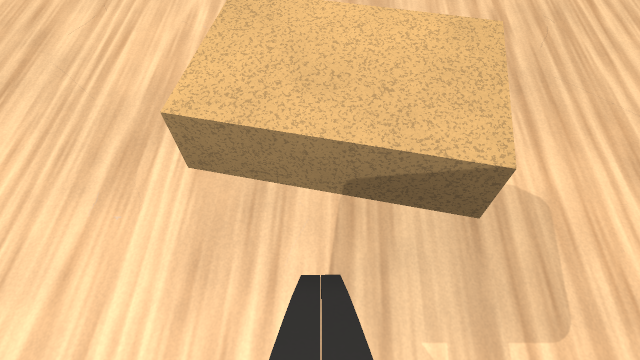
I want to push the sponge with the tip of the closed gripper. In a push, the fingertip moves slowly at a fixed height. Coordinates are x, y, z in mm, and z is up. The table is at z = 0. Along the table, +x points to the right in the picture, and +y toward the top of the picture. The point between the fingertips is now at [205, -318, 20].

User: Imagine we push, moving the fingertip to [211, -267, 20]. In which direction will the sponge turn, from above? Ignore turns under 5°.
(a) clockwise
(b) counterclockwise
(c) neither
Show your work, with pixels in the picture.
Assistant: The push goes from [320, 283] to [341, 115].
In the picture, it goes mostly up.
The center of mass is at [345, 94]. Projected to the push's height, it's at [346, 77].
The push's line passes through the center of mass.
Pushing up, through the center of mass, slides it with almost no turn.
Answer: c

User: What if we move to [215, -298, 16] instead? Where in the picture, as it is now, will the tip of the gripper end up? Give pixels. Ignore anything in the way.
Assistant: [359, 214]

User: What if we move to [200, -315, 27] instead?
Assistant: [298, 259]

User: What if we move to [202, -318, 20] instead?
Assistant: [306, 283]

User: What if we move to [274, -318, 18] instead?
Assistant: [623, 286]

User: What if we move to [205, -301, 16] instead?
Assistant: [320, 223]
